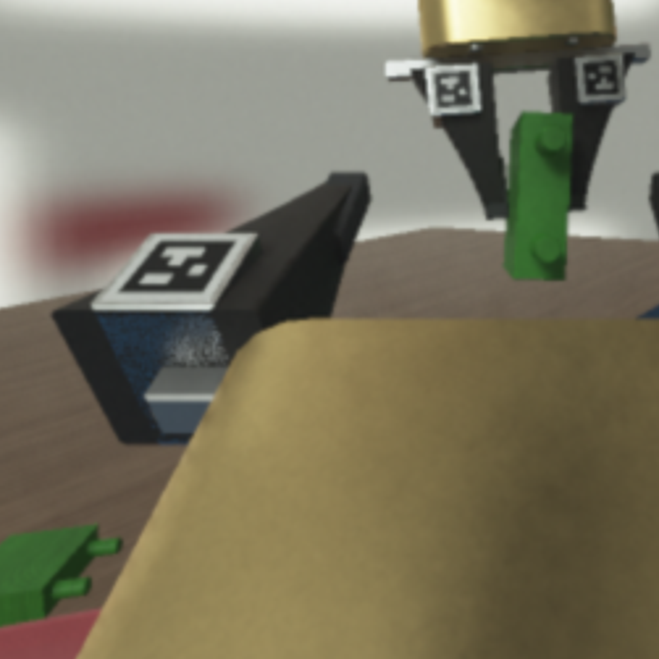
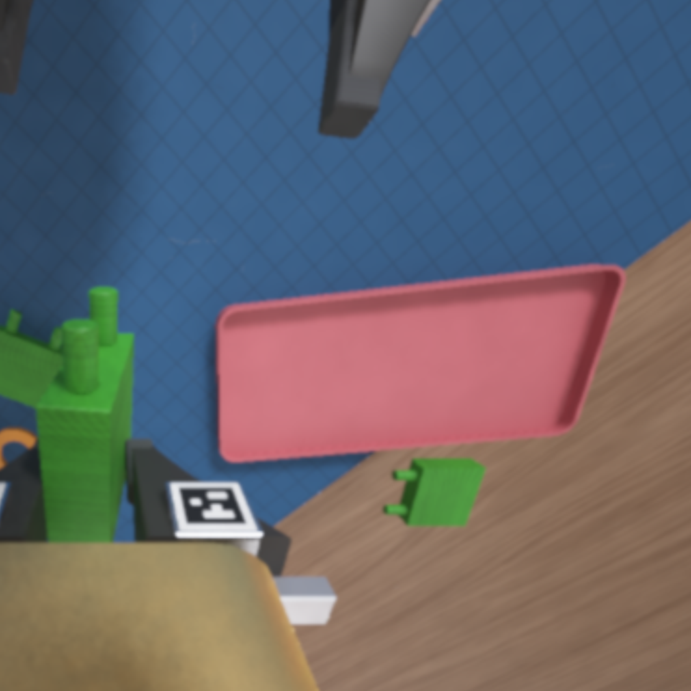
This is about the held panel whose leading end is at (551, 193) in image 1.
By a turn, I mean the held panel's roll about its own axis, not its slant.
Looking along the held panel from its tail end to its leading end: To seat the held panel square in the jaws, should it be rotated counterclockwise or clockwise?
Clockwise
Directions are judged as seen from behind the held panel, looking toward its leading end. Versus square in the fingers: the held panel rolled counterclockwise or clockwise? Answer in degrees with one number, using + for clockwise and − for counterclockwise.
-8.6
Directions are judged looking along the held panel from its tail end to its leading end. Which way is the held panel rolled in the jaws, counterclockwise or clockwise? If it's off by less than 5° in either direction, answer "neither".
Counterclockwise
